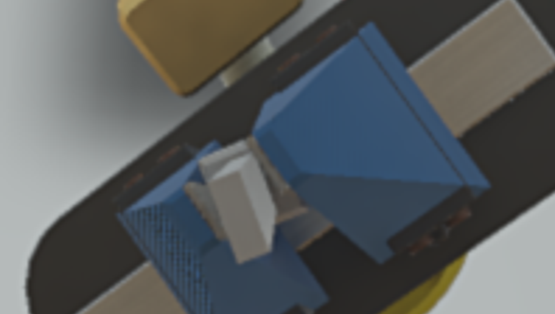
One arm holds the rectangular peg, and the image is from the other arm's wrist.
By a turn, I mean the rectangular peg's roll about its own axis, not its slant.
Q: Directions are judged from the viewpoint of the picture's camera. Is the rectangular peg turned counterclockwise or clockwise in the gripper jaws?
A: clockwise
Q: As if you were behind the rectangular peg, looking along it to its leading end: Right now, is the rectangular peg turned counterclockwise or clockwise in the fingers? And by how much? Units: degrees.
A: counterclockwise, 15 degrees
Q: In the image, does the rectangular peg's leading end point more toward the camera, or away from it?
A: toward
